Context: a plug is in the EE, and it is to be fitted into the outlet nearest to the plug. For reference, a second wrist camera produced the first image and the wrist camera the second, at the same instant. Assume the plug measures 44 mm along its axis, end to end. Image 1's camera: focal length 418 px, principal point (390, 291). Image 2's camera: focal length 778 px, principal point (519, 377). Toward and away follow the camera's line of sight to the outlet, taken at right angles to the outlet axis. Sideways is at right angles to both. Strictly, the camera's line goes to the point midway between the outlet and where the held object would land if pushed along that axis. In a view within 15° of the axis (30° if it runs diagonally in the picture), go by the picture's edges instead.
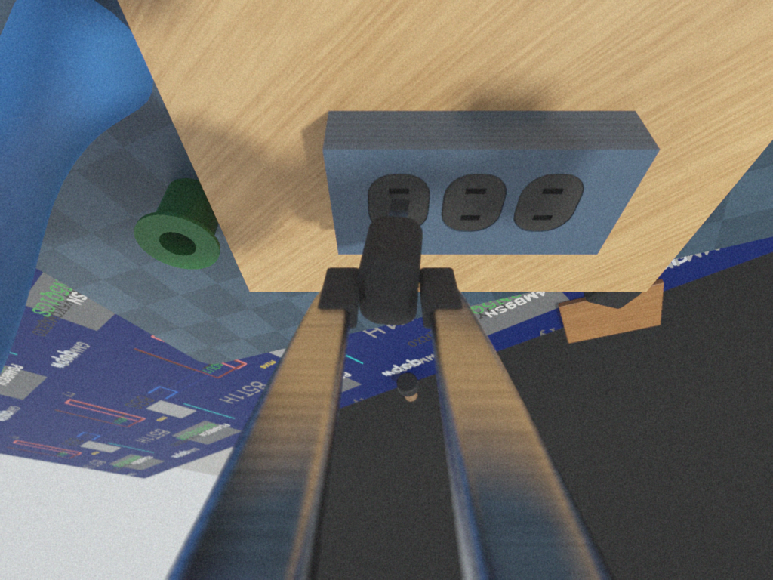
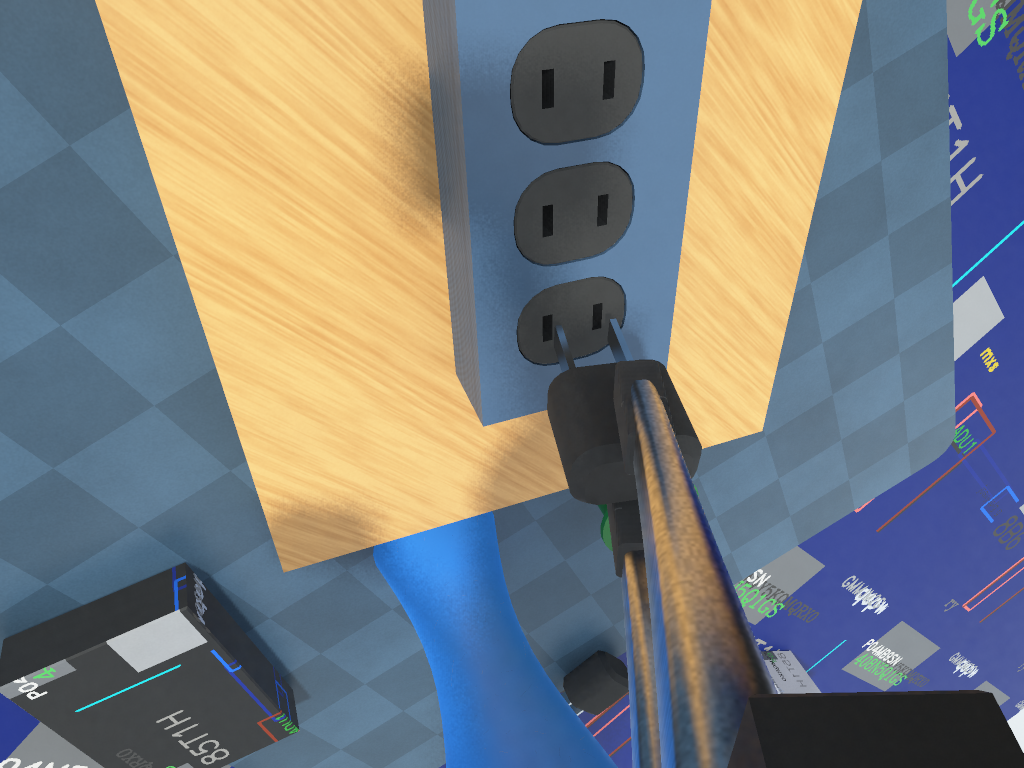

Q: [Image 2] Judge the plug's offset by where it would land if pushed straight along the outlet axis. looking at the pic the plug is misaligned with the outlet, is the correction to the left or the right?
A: to the left
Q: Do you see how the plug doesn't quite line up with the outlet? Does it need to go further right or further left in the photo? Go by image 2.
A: It needs to go further left.
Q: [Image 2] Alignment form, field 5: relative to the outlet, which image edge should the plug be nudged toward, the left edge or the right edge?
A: Left edge
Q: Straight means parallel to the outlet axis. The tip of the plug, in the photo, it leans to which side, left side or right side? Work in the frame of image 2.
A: right
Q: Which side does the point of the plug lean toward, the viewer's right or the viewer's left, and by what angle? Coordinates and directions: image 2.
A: The viewer's right, 12°
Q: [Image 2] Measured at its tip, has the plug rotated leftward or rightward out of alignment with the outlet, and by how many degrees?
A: Rightward, 12°
